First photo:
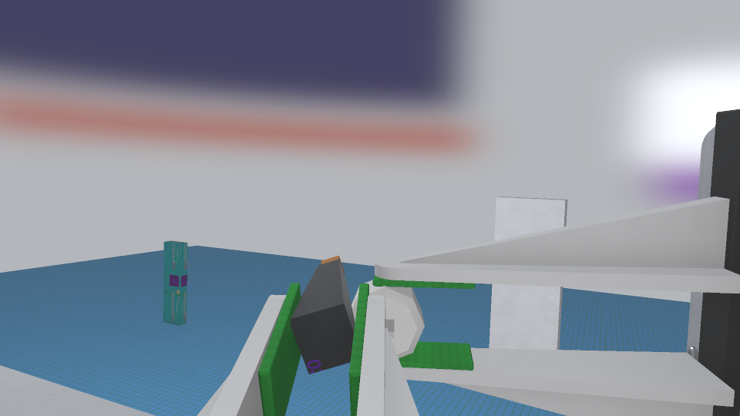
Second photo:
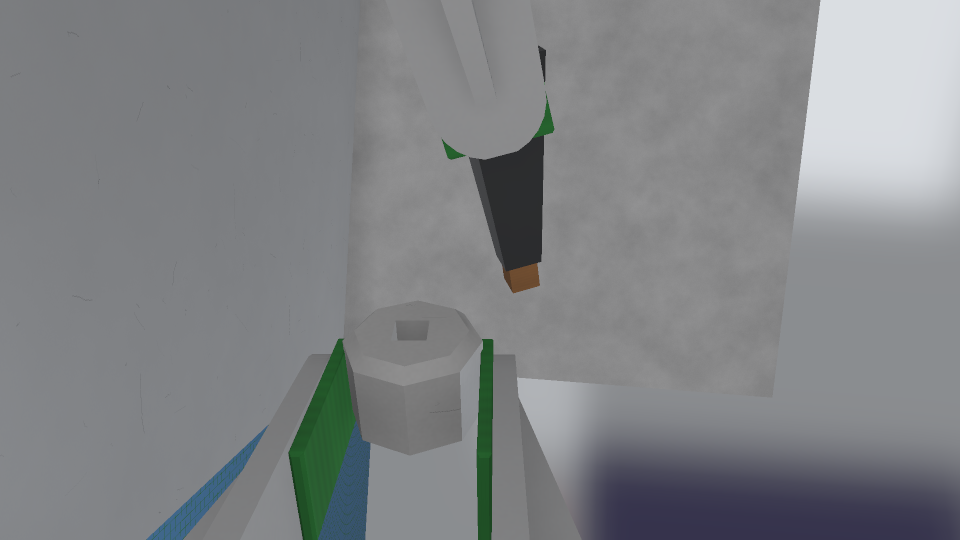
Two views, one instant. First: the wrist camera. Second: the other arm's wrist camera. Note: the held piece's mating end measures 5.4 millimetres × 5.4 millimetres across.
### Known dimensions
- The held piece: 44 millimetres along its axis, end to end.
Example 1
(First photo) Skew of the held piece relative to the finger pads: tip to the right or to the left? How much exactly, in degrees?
left, 5 degrees
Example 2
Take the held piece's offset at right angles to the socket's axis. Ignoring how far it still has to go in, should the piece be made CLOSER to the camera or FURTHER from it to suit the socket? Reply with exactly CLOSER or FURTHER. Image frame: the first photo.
FURTHER
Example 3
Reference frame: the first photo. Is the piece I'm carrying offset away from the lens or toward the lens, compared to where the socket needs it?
It's offset toward the lens.
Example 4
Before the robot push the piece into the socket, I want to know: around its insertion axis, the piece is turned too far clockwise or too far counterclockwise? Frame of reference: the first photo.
Too far counterclockwise
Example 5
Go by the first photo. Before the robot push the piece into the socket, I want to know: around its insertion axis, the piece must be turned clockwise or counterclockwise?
Clockwise
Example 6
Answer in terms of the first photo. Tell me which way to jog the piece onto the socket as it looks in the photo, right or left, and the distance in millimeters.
Right, 19.0 millimeters
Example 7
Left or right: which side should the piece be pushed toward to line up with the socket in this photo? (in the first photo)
right
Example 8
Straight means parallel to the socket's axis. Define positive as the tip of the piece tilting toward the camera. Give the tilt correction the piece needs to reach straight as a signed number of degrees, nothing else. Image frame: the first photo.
-7
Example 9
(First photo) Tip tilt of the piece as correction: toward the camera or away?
As correction, the tip should be tilted 7° away from the camera.
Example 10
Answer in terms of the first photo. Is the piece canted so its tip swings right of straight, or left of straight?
Left
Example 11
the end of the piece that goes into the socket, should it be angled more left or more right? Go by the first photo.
right
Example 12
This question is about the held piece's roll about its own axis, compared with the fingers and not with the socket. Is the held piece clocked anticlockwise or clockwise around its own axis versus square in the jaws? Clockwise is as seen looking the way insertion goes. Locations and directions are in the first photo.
anticlockwise
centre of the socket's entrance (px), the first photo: (384, 328)
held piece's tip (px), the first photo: (333, 265)
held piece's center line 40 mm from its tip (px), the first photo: (326, 331)
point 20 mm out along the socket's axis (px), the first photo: (383, 356)
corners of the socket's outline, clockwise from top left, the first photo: (374, 319), (394, 319), (394, 338), (374, 338)
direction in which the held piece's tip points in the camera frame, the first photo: [-0.04, -0.25, 0.97]
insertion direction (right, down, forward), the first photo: [0.04, -0.12, 0.99]
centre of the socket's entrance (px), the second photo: (410, 330)
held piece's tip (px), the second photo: (521, 282)
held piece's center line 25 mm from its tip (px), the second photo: (505, 162)
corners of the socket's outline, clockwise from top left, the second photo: (395, 320), (429, 320), (426, 340), (390, 340)
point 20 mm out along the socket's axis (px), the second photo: (402, 224)
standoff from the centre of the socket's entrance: 0.6 mm
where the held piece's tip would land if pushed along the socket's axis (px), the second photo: (521, 285)
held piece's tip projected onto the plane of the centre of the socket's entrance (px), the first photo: (333, 265)
